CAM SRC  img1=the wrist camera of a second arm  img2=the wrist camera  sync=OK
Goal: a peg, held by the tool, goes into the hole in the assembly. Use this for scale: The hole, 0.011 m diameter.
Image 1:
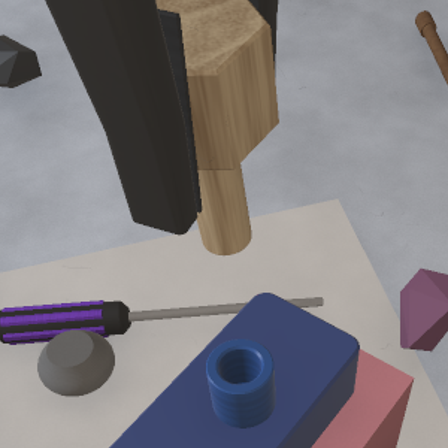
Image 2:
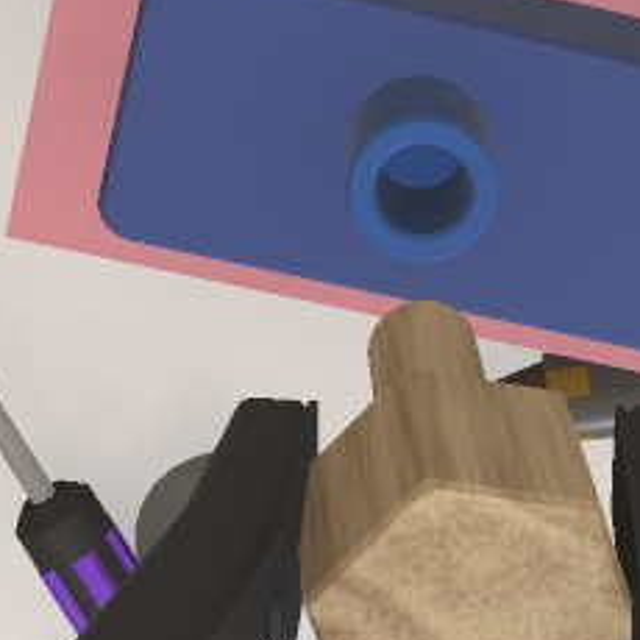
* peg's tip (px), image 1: (226,236)
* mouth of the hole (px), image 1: (239,364)
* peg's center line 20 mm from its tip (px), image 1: (210,155)
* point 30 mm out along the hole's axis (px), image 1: (230,283)
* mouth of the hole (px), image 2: (422,190)
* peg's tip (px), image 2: (422,350)
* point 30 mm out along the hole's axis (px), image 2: (429,295)
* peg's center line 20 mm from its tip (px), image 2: (444,460)
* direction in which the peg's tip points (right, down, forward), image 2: [-0.12, -0.30, 0.95]
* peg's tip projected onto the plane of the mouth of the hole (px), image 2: (413,190)
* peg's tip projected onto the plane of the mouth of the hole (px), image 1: (241,362)

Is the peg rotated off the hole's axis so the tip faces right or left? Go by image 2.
left

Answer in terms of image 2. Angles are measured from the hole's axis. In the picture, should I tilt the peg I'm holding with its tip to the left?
No

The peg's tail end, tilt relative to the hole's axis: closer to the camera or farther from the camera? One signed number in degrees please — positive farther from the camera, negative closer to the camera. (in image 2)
2

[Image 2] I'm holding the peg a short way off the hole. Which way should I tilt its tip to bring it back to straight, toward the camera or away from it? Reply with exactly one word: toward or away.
away

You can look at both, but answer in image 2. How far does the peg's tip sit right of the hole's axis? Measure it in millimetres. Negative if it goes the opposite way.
-1.0

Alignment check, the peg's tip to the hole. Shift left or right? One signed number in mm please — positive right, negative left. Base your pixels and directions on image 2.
1.0
